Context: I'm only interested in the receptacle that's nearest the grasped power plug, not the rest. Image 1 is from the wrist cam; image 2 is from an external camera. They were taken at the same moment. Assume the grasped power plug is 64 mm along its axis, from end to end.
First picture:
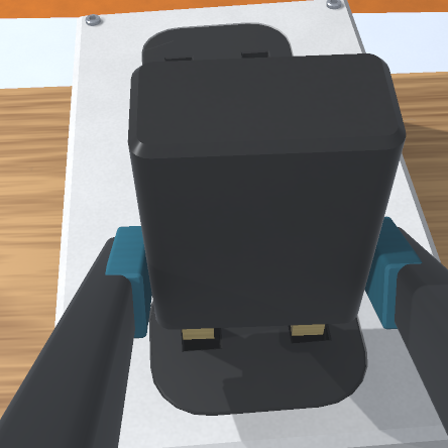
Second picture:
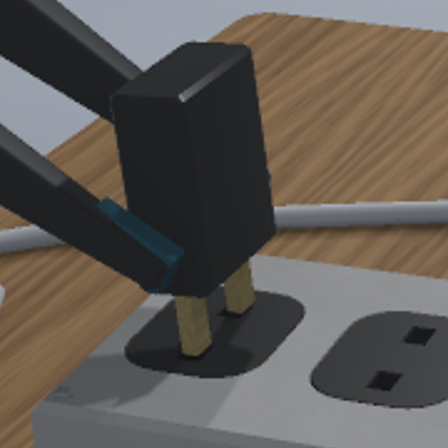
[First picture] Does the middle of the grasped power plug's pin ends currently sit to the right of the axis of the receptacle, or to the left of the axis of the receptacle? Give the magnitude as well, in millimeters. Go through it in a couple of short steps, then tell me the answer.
Tip at (252, 329), receptacle at (255, 333)
Gap along the axis ≈ 0.3 mm
Pushed straight in, it lands at (252, 330)
Its miss has a component of 3.4 px to the left
Scale that way ≈ 4.91 px/mm
Offset = 3.4 / 4.91 = 0.7 mm
Answer: left, 0.7 mm
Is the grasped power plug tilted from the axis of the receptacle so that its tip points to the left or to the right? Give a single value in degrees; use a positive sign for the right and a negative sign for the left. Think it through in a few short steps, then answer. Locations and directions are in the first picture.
Tip at (252, 329)
50 mm back along its center line: (260, 167)
If it were straight, that would be at (257, 150)
The difference has a component of 2.8 px to the right
At about 6.59 px/mm, that's 2.8 / 6.59 = 0.4 mm
Its rear end leans asin(0.4 / 50) = 0° that way
Answer: 0
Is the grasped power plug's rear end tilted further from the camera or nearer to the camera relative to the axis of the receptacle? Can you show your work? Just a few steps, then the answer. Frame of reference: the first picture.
Tip at (252, 329)
50 mm back along its center line: (260, 167)
If it were straight, that would be at (257, 150)
The difference has a component of 15.9 px nearer to the camera
At about 4.58 px/mm, that's 15.9 / 4.58 = 3.5 mm
Its rear end leans asin(3.5 / 50) = 4° that way, so its tip points further from the camera
Answer: nearer
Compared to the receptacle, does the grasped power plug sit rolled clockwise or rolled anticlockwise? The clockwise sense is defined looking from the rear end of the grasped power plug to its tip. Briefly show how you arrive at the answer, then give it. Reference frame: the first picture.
Across its tip, its midline runs from (183, 332) to (321, 327)
Matched to the receptacle, that would run from (183, 334) to (321, 324)
So it's rolled about 3° clockwise
Answer: clockwise
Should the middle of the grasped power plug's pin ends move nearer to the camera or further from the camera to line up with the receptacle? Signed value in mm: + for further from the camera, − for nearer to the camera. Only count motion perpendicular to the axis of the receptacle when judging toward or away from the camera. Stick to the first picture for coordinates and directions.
-0.8
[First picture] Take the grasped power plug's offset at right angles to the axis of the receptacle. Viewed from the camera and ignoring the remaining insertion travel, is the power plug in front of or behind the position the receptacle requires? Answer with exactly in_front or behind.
behind
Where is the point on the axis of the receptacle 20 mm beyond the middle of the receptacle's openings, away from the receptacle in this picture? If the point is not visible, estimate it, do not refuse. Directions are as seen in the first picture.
(257, 274)
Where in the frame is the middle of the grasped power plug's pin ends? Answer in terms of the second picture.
(220, 328)
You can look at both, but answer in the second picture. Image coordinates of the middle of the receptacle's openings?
(215, 330)
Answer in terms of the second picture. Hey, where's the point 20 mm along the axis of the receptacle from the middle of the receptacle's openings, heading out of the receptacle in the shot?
(209, 252)
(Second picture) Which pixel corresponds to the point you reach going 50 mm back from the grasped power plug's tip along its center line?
(190, 128)
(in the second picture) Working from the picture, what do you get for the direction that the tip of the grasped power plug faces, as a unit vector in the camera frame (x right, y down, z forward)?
[0.11, 0.93, 0.36]
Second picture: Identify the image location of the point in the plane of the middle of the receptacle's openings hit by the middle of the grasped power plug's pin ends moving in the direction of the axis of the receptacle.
(220, 329)
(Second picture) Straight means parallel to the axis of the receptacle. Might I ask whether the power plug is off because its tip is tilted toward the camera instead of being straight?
Yes
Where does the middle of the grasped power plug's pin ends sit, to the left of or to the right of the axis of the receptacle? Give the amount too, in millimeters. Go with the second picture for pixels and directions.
right, 1.0 mm
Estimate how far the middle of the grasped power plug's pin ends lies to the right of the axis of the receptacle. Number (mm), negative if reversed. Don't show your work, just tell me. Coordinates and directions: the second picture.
1.0
